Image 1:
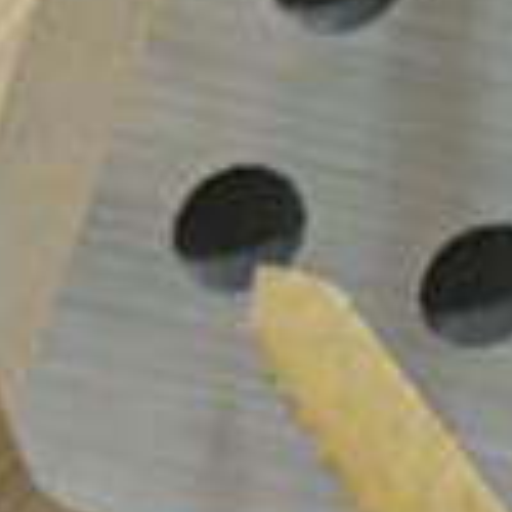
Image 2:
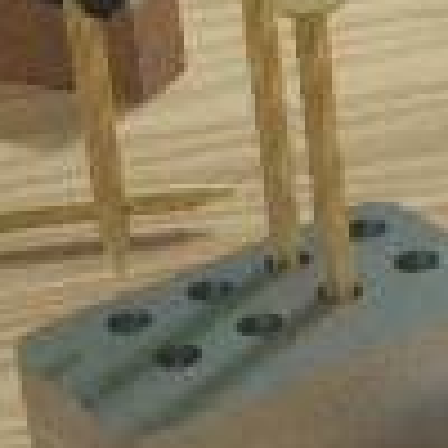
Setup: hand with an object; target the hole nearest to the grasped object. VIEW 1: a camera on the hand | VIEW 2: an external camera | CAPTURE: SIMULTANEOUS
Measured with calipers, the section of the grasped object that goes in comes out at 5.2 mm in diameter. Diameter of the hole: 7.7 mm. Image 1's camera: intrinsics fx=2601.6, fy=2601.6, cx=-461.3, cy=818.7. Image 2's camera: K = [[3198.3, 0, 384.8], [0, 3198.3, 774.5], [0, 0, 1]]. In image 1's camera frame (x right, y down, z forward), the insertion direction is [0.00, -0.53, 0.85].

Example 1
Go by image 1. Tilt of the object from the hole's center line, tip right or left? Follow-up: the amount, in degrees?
0°
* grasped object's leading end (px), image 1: [262, 272]
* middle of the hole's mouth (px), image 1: [238, 229]
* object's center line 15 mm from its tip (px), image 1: [333, 375]
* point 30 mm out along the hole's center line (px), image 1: [382, 438]
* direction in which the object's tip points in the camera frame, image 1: [0.00, -0.52, 0.85]
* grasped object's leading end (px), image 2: [121, 276]
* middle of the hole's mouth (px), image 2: [129, 322]
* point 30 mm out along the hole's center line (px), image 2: [103, 151]
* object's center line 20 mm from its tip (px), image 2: [104, 162]
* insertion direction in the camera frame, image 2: [0.09, 0.80, 0.60]
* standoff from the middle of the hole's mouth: 7.9 mm
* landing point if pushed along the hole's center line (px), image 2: [128, 320]
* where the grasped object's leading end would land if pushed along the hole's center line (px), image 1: [229, 224]
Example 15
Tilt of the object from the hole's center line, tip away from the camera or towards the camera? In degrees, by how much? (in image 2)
0°
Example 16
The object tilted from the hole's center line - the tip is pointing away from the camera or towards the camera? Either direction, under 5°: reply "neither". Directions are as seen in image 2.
neither
